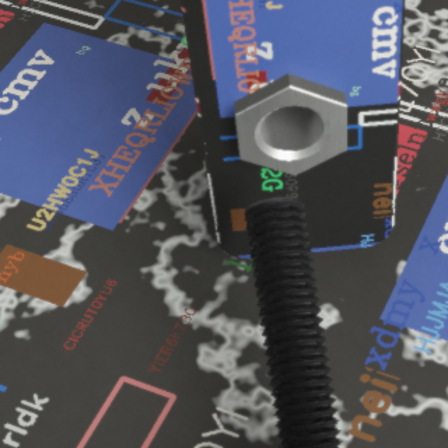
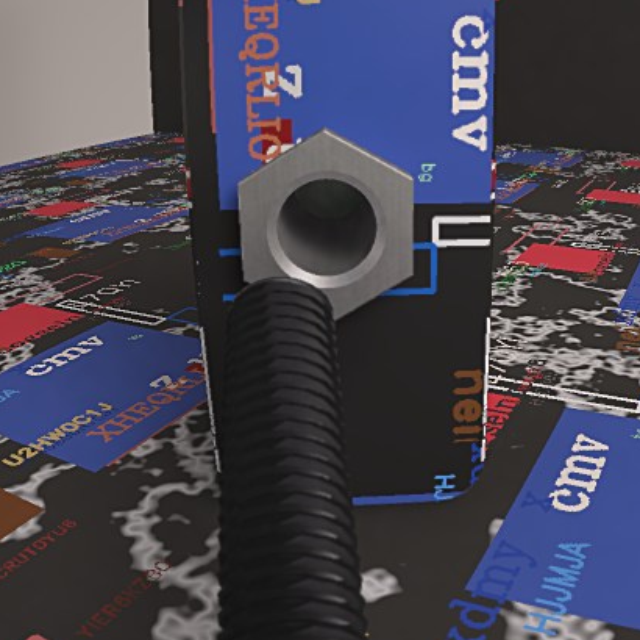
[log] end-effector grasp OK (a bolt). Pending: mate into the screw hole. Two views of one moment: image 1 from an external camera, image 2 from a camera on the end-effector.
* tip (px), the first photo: (273, 206)
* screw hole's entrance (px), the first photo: (292, 133)
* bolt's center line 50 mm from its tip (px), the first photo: (297, 358)
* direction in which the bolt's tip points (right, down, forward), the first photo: [-0.17, -0.95, 0.26]
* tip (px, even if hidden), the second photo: (280, 315)
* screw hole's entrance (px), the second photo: (326, 230)
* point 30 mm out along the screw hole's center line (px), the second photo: (323, 272)
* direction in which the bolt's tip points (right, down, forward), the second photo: [-0.15, -0.67, 0.73]
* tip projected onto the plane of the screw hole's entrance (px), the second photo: (287, 280)
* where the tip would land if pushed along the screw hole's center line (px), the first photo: (268, 158)
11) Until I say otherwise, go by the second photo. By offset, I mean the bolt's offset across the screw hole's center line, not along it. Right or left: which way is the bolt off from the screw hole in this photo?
It's off to the left.
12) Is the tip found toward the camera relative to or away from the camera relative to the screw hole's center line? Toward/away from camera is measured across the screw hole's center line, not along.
away
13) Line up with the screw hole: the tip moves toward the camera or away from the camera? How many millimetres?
toward, 12.0 mm
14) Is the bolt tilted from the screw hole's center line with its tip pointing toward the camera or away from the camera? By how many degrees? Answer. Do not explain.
toward, 21°
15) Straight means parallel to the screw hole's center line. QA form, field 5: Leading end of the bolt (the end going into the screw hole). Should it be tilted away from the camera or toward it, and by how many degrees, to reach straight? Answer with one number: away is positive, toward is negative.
21°
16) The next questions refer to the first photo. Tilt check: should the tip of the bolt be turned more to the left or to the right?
right
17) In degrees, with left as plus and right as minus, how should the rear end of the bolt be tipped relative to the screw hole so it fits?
+2°
